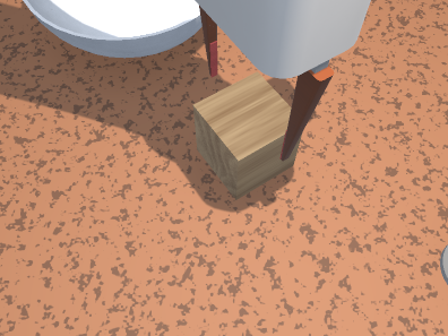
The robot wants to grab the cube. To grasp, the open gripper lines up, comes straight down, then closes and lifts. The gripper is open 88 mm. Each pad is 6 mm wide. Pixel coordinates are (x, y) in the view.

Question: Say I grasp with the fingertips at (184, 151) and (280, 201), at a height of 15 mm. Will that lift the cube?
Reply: No.
